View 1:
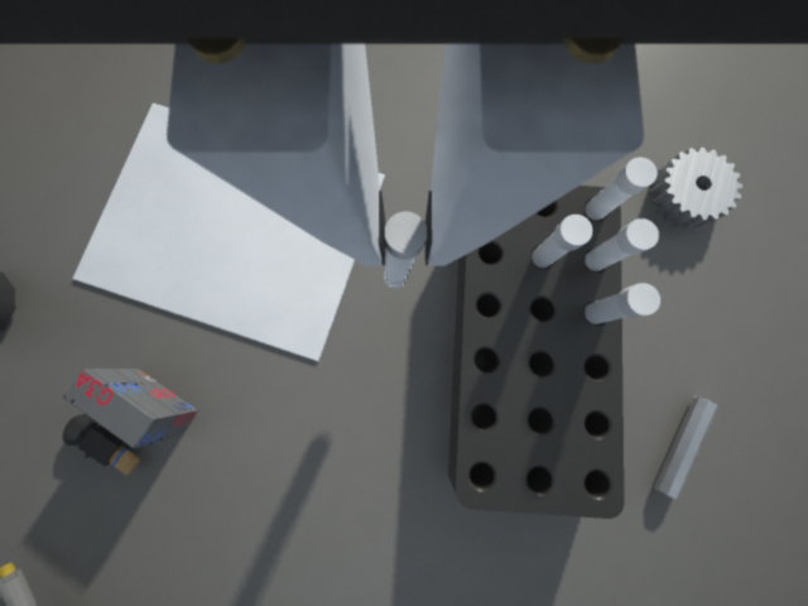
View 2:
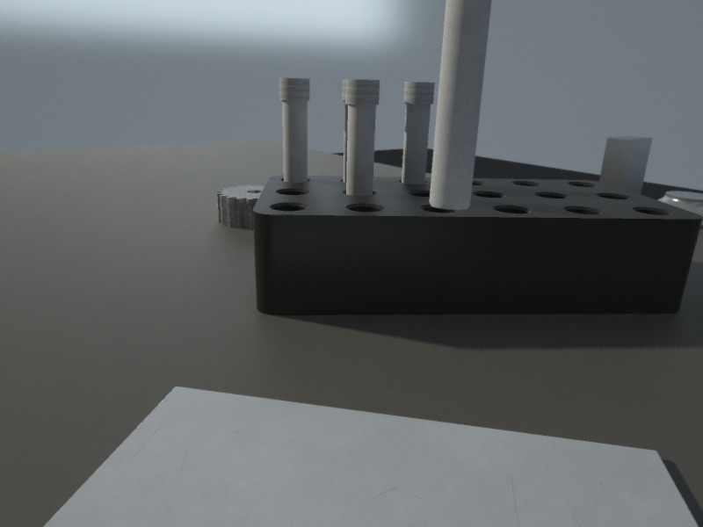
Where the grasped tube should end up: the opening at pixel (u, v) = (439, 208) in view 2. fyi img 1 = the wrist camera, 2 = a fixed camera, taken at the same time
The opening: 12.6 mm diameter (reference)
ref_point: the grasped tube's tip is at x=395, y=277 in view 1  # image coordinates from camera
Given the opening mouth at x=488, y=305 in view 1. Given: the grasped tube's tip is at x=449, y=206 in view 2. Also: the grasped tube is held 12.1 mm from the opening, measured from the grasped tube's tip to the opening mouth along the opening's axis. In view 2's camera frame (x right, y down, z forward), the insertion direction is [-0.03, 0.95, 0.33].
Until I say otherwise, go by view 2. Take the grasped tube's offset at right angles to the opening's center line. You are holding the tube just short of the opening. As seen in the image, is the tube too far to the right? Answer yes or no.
Yes

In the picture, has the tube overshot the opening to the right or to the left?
It has overshot to the right.

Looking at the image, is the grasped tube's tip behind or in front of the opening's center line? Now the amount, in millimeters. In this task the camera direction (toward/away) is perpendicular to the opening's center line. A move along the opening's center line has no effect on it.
51 mm in front

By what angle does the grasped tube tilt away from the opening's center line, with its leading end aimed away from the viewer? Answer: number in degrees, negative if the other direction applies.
-4

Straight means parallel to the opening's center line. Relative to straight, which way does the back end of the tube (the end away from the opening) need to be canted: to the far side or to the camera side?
Camera side

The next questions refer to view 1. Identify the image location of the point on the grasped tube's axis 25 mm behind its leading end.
x=397, y=268

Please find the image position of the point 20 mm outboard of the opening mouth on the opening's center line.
x=496, y=299

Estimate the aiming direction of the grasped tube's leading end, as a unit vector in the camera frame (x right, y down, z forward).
[-0.06, 0.13, 0.99]

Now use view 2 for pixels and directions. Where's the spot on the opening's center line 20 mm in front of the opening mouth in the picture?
x=443, y=156

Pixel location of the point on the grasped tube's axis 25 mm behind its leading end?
x=457, y=115

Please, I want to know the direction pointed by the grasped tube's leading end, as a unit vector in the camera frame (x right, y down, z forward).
[-0.05, 0.96, 0.26]

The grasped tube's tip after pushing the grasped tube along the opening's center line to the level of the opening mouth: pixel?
x=445, y=246

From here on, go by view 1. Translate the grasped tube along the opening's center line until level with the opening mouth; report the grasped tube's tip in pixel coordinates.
x=396, y=282
